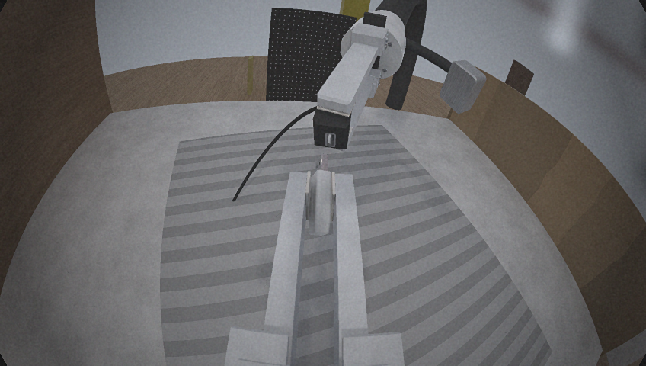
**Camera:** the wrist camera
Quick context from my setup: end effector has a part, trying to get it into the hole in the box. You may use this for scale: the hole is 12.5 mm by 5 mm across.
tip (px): (321, 157)
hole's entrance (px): (330, 140)
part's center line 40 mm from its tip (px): (319, 218)
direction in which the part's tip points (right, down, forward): [0.03, -0.93, 0.36]
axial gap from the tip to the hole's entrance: 16.7 mm
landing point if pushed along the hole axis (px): (326, 138)
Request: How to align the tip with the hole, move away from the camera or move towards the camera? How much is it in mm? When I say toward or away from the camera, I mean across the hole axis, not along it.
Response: away, 0.2 mm
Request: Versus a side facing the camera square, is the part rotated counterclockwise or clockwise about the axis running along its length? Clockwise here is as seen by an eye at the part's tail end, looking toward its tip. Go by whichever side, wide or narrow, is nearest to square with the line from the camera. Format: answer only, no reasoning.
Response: clockwise
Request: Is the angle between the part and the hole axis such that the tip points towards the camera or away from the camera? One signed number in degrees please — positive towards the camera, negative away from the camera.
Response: 8
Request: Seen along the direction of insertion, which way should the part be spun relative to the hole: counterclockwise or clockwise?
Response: It should be spun counterclockwise.
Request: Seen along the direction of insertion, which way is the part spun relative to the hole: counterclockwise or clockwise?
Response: It's spun clockwise.
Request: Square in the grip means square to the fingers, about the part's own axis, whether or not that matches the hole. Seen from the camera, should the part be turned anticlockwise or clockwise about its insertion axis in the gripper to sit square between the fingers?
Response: Anticlockwise
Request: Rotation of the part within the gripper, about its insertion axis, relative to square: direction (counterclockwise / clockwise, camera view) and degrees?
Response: clockwise, 19°
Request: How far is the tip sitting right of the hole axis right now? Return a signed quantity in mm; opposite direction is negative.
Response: -3.0
